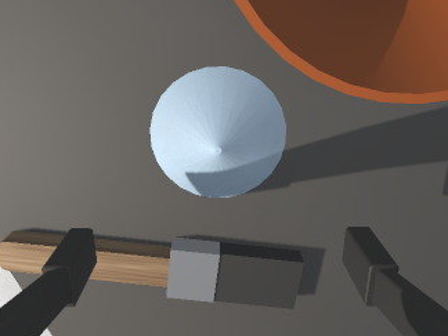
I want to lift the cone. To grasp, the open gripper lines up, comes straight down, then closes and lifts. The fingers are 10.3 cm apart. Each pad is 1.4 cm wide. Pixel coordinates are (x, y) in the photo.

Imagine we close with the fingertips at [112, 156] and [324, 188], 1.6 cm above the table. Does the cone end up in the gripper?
No.
